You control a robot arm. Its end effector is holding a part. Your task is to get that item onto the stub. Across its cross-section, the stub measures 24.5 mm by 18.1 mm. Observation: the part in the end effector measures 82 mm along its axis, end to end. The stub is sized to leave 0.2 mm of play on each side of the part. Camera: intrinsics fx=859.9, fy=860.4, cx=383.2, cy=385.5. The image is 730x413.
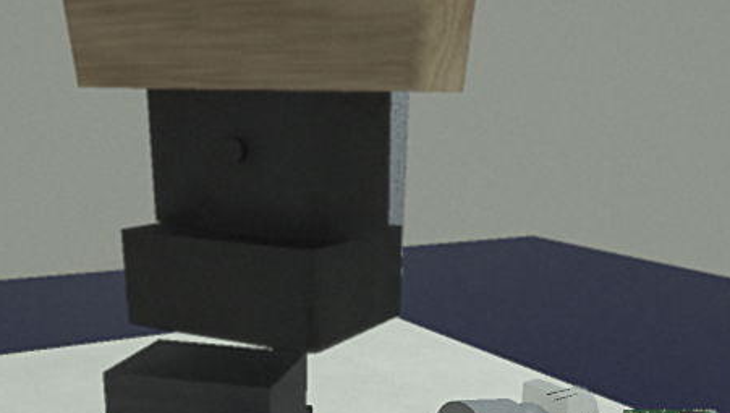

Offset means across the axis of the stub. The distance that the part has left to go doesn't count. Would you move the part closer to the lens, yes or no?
Yes
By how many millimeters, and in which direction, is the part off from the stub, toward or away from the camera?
3.2 mm away from the camera
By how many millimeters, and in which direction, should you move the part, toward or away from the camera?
3.2 mm toward the camera
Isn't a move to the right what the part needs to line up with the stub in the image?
No
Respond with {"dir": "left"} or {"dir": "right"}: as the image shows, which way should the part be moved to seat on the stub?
{"dir": "left"}
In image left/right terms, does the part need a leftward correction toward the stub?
Yes
